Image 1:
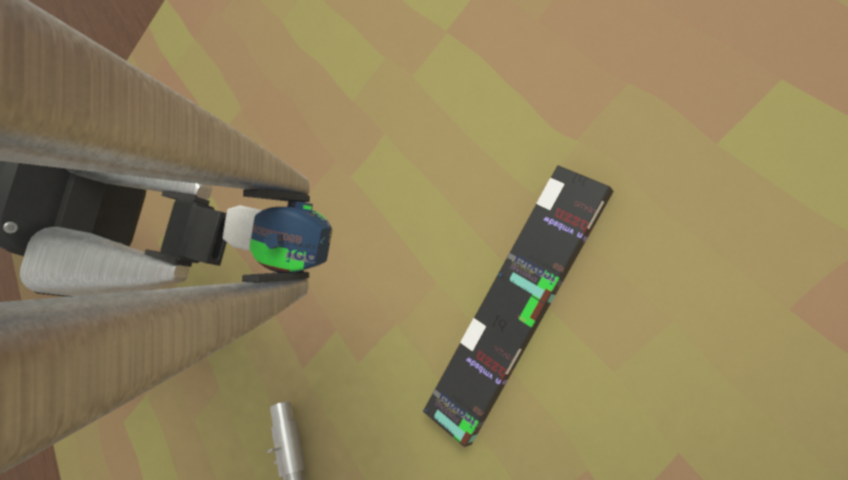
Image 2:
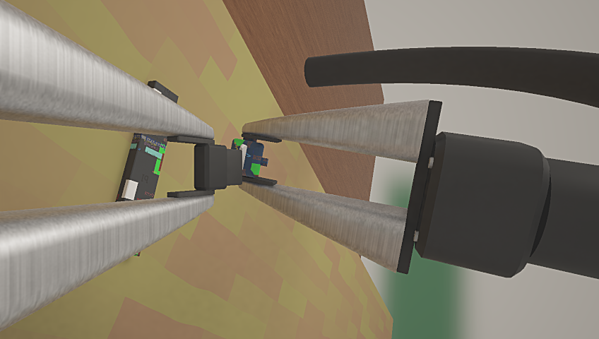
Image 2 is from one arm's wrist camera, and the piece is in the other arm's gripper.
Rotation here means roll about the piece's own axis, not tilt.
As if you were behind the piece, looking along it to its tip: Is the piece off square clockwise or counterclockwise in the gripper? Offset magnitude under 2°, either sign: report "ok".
counterclockwise
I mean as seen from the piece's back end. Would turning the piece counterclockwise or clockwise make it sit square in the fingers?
clockwise
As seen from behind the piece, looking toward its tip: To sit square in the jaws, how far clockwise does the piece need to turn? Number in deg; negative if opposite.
4
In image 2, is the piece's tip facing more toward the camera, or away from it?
toward
